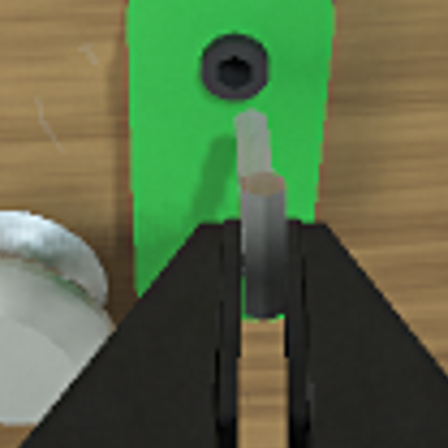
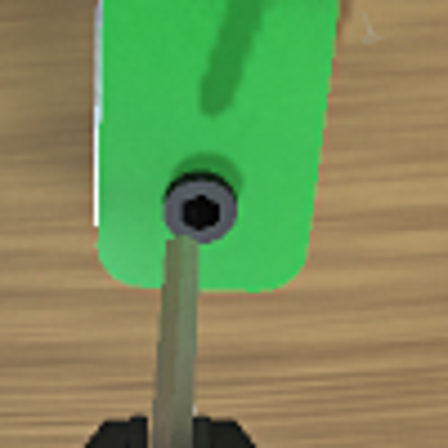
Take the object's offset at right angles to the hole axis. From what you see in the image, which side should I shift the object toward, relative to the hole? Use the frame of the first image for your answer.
The left
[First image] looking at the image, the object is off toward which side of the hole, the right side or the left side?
the right side
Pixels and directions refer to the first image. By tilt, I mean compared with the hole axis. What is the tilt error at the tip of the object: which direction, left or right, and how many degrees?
Left, 2°
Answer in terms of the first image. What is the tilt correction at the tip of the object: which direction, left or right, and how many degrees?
Right, 2°
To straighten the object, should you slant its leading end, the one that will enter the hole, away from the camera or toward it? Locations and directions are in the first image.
toward
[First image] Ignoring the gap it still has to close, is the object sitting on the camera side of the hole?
No
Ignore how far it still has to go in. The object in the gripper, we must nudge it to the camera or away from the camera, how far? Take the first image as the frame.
To the camera, 0.9 mm.
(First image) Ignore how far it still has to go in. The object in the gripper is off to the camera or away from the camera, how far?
Away from the camera, 0.9 mm.
